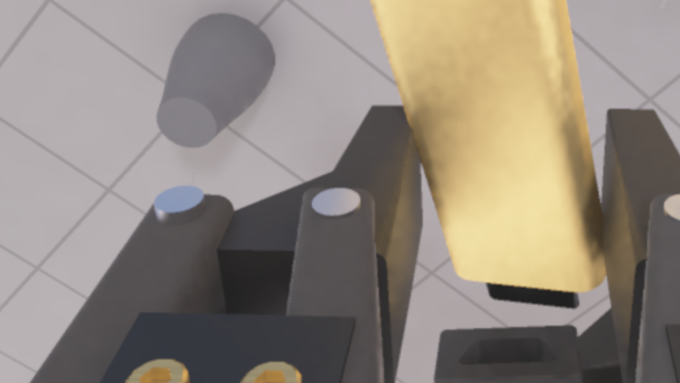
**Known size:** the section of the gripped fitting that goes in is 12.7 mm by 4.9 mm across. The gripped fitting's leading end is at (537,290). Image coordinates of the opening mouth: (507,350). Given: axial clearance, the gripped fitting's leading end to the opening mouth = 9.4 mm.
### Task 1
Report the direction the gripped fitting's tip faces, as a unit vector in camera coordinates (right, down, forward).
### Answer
[0.19, 0.82, 0.54]
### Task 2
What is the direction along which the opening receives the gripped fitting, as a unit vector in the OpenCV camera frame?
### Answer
[0.06, 0.96, 0.27]
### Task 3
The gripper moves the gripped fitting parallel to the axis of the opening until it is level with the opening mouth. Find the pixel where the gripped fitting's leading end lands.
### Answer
(541,350)
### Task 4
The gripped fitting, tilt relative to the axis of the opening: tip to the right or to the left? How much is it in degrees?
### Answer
Right, 8°
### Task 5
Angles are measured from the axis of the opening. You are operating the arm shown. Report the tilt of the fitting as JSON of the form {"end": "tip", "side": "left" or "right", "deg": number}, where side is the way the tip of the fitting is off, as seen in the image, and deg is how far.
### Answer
{"end": "tip", "side": "right", "deg": 8}
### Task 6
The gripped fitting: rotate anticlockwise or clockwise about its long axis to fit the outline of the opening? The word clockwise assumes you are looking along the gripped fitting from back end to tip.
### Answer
Anticlockwise
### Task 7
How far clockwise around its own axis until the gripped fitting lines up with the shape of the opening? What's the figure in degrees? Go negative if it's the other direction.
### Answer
-18
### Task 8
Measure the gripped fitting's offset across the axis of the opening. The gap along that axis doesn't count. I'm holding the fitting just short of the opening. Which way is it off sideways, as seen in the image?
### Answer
Right.
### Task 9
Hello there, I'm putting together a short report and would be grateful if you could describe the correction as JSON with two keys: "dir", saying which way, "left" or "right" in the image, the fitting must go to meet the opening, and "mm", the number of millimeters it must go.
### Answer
{"dir": "left", "mm": 4.6}
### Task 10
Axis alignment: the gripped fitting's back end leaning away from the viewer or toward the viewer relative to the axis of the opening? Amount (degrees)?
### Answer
Toward, 18°
